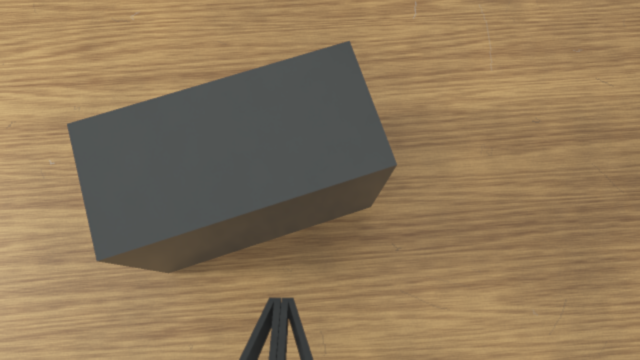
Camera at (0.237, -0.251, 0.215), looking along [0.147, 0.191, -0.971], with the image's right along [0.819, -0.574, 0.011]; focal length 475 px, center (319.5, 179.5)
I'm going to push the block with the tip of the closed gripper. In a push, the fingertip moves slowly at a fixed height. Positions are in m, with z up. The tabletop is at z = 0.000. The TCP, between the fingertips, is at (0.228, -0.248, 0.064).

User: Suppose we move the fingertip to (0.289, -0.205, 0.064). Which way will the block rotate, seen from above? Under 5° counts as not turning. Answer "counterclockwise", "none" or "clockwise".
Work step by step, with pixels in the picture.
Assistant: The push goes from (281, 306) to (360, 94).
In the picture, it goes mostly up.
The center of mass is at (246, 173). Projected to the push's height, it's at (234, 151).
The push's line passes right of the center of mass.
Pushing up, right of the center of mass, turns it counterclockwise.
Answer: counterclockwise
